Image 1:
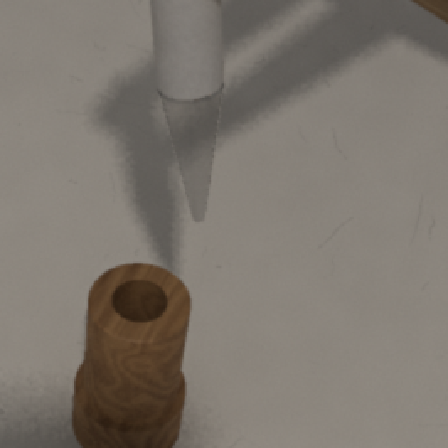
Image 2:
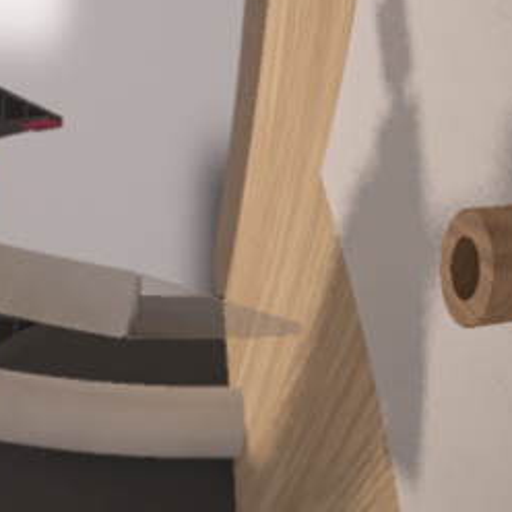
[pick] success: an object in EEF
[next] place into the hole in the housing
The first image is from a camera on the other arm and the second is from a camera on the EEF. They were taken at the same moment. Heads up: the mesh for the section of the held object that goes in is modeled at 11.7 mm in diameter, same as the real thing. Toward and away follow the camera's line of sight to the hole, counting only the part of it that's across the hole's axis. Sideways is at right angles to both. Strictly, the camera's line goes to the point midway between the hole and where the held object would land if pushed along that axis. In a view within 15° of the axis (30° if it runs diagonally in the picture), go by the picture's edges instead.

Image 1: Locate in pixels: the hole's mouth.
x=139, y=300

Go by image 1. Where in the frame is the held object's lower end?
x=198, y=218

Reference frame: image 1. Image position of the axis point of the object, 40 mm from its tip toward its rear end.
x=187, y=38

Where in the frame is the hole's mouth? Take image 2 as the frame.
x=464, y=268

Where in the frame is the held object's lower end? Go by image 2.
x=298, y=328

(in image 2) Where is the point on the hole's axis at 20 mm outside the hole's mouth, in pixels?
x=366, y=276

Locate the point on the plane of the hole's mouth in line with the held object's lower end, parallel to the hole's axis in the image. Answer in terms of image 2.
x=453, y=317

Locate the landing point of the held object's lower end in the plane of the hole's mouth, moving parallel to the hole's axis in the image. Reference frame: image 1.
x=183, y=318

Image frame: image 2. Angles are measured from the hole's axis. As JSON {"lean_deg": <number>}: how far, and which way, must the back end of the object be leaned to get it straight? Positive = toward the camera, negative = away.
{"lean_deg": -8.0}

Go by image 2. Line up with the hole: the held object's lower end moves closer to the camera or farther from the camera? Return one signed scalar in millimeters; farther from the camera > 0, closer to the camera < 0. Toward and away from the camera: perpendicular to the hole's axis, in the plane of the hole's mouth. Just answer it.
-5.2

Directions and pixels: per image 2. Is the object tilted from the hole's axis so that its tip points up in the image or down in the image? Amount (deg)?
down, 8.0°

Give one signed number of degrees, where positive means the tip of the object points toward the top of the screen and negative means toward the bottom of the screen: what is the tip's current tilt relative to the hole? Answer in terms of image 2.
-8.0

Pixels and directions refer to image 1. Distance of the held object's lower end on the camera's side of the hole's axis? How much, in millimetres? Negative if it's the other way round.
3.4
